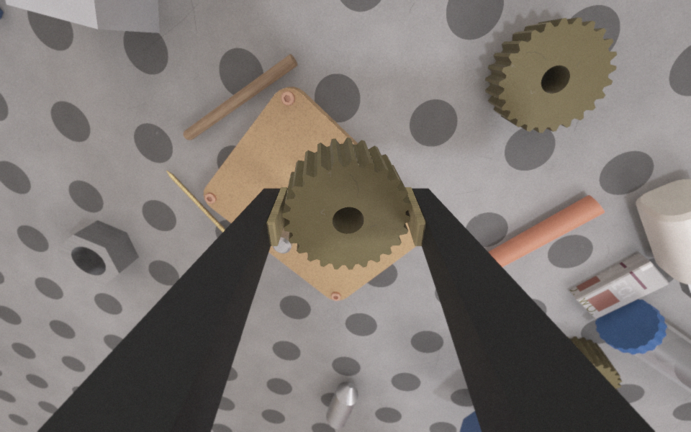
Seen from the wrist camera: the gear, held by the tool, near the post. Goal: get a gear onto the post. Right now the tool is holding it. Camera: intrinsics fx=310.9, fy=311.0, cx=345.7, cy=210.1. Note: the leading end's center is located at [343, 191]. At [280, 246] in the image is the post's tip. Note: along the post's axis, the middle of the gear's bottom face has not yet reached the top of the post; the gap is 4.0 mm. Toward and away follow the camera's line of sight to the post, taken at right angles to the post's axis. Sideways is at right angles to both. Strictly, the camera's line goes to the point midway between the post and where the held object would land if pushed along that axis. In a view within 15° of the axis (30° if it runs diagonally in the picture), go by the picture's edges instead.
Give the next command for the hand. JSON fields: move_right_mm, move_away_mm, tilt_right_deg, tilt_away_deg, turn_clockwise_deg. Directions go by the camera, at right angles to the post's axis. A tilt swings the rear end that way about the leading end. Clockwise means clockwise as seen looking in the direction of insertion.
{"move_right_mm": -12.6, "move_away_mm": 36.0, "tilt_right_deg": -12, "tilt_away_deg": 2, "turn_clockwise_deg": 0}

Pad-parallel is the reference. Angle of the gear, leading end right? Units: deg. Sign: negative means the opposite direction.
-4
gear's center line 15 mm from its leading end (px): [347, 214]
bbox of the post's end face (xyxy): [273, 240, 288, 252]
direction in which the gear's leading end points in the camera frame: [-0.07, -0.51, 0.85]
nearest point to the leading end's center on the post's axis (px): [277, 252]
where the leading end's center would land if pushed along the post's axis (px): [345, 186]
